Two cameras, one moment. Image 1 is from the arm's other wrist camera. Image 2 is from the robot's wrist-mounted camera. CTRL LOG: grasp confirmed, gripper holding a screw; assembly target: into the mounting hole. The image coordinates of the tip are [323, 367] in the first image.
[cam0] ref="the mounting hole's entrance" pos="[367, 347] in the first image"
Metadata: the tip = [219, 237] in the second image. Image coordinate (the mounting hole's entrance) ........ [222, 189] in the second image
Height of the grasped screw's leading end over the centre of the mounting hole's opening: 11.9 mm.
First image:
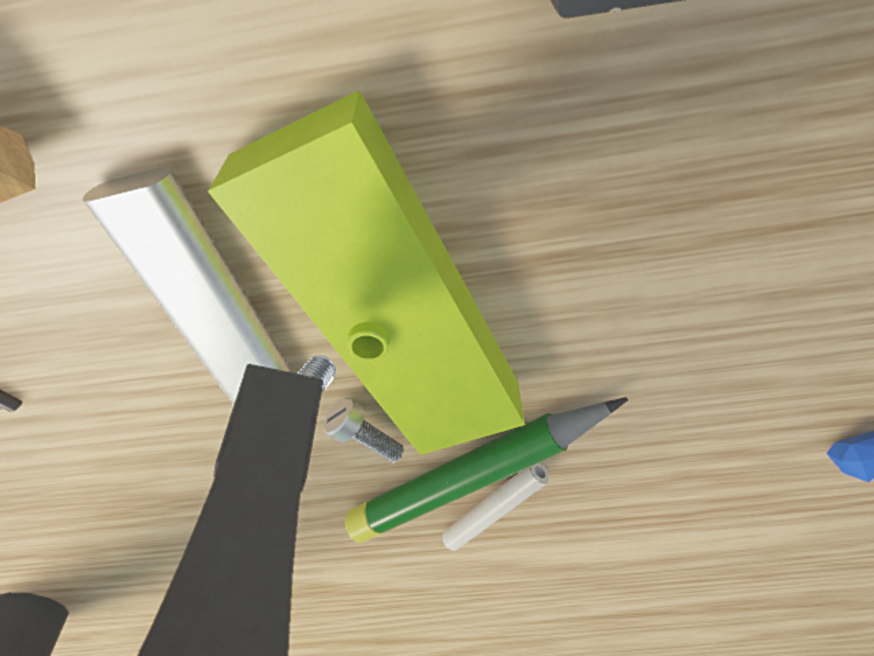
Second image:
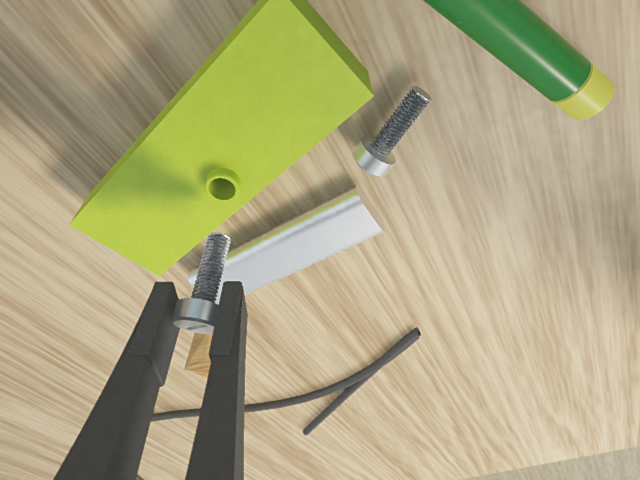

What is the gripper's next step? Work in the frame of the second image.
Tilt the screw's tail end 21° nearer to the camera, pivoting on its tip. Shift the screw 3.0 mm to the left and 10.9 mm nearer to the camera. Then slide it straight in.
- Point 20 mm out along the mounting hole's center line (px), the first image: [361, 401]
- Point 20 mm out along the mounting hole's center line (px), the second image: [212, 227]
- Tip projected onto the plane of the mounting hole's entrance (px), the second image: [224, 215]
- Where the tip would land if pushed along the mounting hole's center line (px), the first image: [328, 336]
